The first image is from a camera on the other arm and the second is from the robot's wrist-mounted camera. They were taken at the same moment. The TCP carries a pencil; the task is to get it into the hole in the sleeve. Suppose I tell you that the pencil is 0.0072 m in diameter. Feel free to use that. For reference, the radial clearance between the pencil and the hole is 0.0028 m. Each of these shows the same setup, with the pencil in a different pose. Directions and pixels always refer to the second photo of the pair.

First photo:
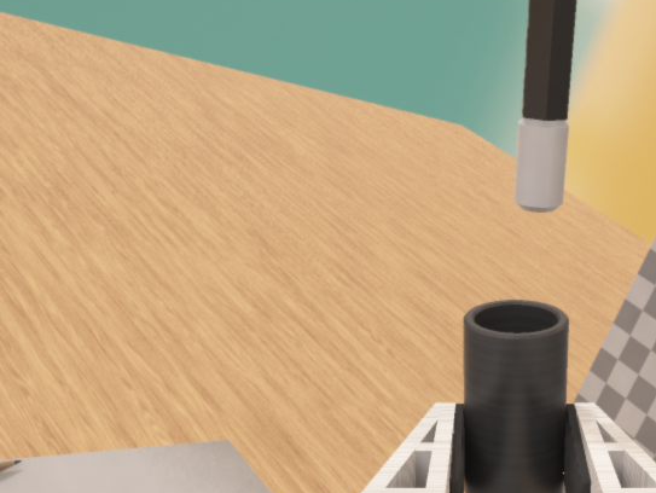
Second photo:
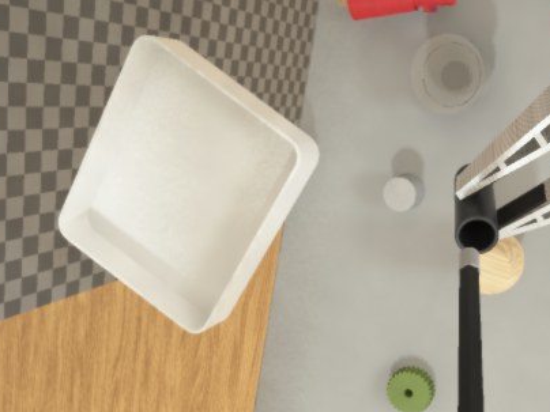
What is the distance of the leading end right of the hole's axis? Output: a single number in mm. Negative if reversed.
-3.2
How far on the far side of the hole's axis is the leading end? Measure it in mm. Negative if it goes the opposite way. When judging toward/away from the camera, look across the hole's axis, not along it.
-1.7
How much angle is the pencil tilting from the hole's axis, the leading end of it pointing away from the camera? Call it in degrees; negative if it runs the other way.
+3
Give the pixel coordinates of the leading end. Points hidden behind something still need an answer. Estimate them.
[469, 255]
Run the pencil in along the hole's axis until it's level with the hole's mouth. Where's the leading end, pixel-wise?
[468, 232]
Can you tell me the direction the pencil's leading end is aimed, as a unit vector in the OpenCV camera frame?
[0.05, -0.55, 0.84]

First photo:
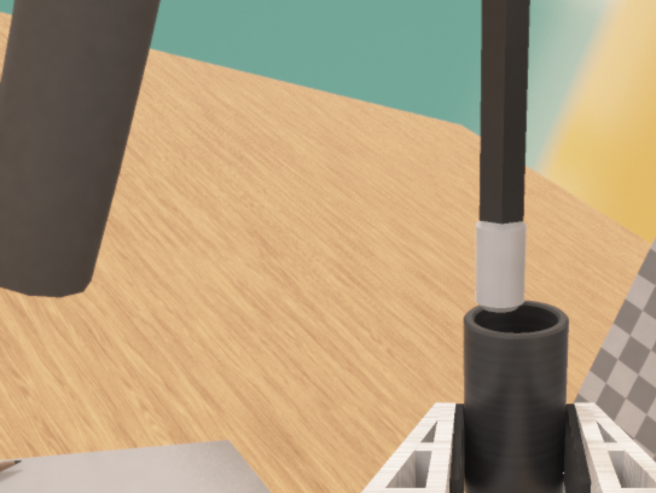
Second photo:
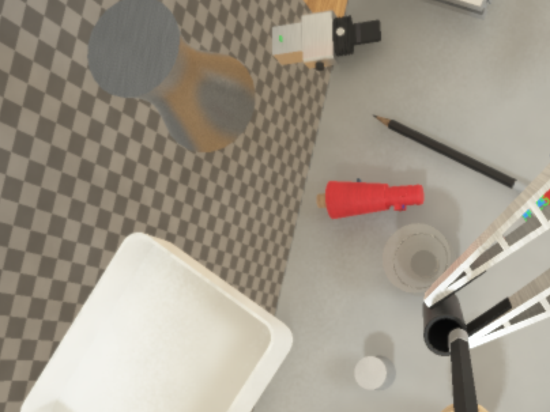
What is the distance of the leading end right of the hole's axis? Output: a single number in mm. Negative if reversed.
+4.5
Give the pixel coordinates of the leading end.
[458, 337]
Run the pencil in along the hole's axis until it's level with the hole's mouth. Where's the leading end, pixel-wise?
[457, 335]
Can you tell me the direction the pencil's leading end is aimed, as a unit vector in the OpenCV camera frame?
[0.03, -0.25, 0.97]

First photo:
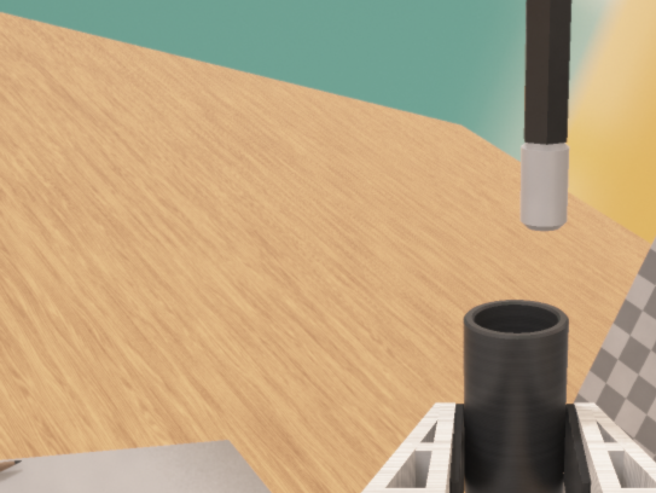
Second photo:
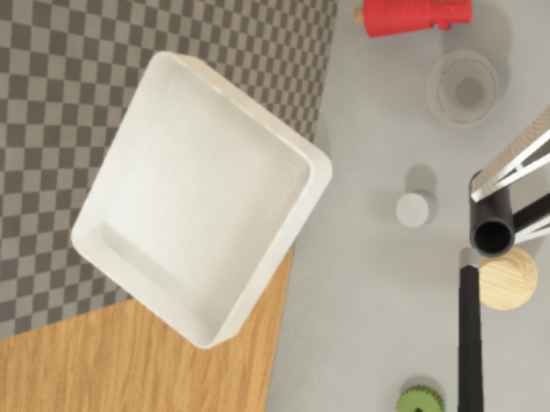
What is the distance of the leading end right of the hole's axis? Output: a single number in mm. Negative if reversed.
-8.4
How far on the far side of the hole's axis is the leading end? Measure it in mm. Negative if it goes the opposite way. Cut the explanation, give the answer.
+0.1
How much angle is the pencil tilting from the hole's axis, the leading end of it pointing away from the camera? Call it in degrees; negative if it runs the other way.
0
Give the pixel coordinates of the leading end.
[469, 255]
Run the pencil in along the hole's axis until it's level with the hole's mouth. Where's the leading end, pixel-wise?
[468, 239]
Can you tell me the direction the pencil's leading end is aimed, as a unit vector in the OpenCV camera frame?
[0.05, -0.55, 0.84]

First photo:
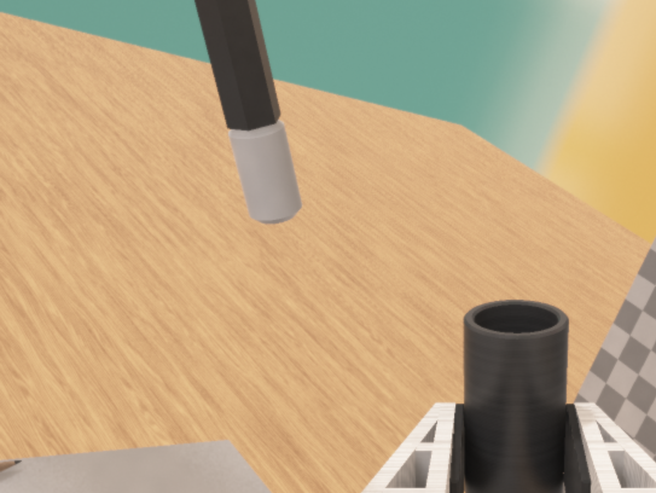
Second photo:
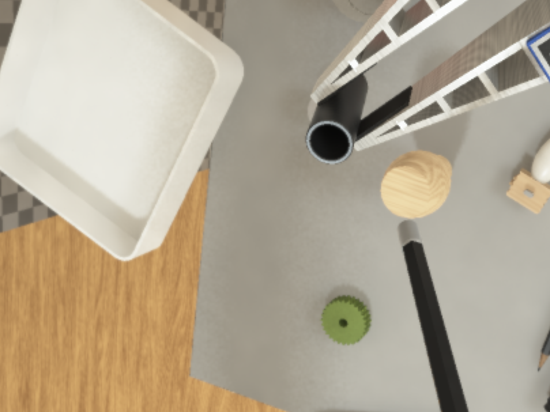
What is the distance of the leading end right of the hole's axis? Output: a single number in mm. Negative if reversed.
+30.8
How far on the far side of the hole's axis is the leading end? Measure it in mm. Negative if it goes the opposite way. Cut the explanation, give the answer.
+14.6
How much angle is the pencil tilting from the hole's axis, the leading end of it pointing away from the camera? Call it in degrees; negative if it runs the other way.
+3
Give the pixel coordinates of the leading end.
[407, 227]
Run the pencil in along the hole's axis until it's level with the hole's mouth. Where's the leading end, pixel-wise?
[410, 199]
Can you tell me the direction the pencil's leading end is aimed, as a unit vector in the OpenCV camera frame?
[-0.15, -0.63, 0.76]

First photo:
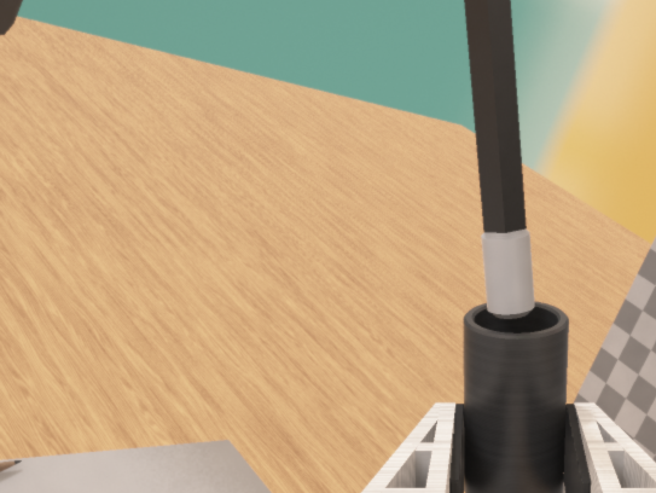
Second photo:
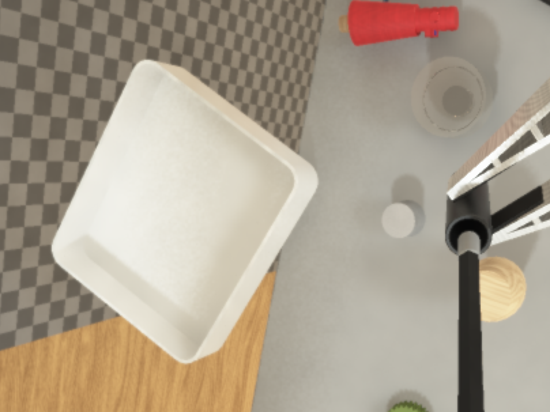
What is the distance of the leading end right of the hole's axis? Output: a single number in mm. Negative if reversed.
+0.1
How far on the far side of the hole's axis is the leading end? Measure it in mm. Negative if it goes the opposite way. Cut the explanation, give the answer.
+0.8
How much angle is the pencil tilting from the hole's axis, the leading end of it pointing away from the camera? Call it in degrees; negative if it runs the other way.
-6
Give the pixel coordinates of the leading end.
[468, 239]
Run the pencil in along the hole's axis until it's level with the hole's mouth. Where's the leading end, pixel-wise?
[468, 238]
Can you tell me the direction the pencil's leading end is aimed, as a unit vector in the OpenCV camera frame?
[0.05, -0.60, 0.80]

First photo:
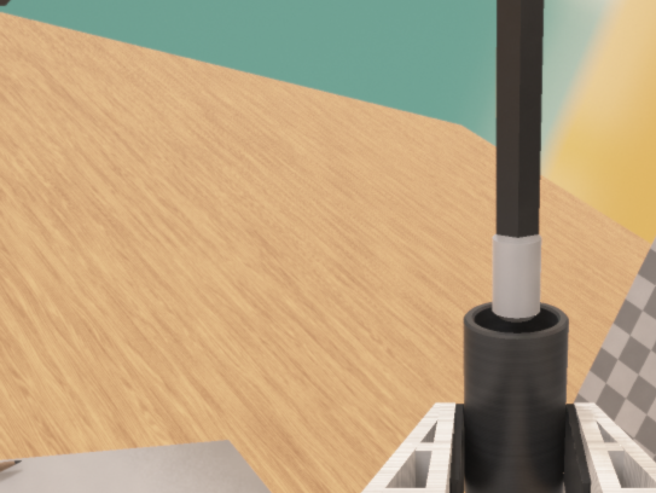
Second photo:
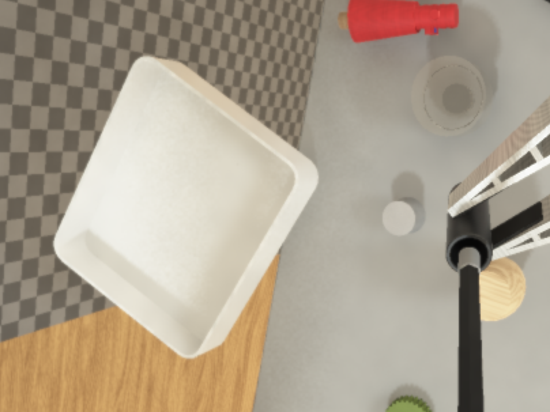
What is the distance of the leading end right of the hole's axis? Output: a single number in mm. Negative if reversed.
0.0
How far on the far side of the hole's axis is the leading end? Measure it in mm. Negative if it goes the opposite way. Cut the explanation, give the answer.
0.0
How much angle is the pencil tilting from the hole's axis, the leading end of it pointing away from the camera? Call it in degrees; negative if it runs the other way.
0
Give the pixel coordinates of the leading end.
[469, 255]
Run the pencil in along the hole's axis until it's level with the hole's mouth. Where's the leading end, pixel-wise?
[469, 255]
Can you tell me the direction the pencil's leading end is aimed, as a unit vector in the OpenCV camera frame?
[0.05, -0.55, 0.84]
